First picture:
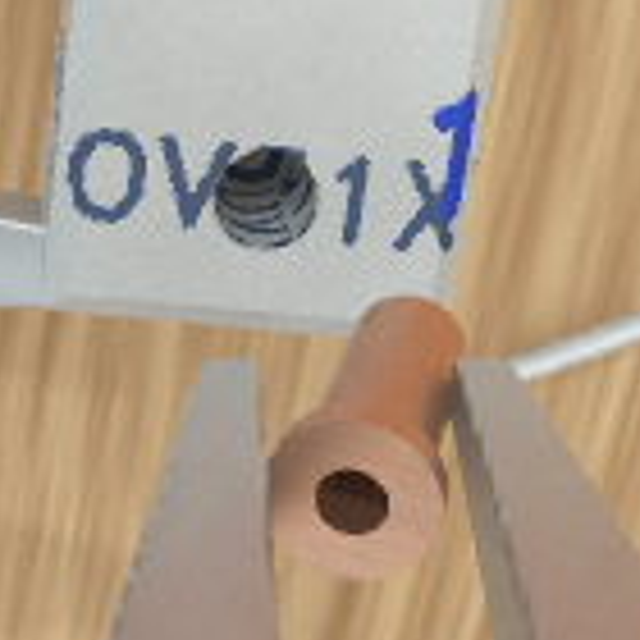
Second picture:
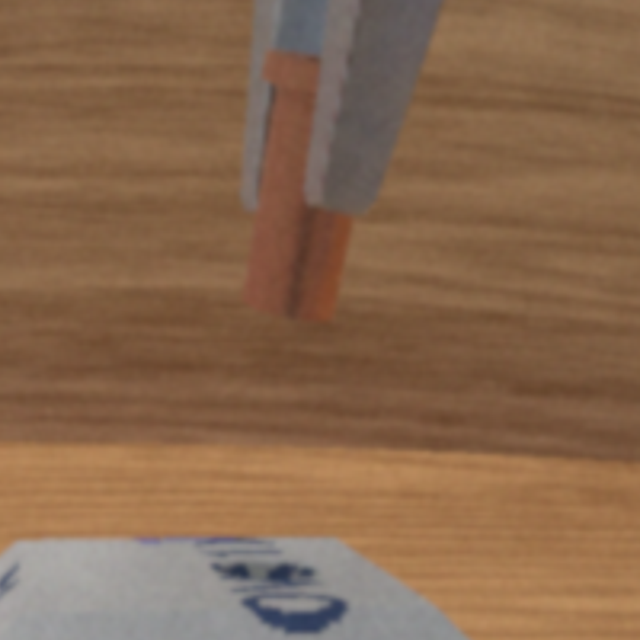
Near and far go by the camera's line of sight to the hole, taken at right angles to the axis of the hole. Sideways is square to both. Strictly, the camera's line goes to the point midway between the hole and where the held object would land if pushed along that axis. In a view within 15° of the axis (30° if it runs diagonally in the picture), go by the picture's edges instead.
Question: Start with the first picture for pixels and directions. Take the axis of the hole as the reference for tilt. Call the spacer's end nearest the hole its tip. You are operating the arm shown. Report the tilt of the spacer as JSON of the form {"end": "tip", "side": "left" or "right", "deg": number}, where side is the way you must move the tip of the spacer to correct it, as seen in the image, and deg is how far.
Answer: {"end": "tip", "side": "left", "deg": 19}
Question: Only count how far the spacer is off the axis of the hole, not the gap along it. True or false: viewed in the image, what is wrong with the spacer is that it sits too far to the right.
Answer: True
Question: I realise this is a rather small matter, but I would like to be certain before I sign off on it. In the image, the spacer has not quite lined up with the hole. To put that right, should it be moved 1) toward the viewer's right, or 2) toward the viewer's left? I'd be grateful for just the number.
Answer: 2
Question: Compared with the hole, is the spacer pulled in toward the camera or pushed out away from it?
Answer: Pushed out
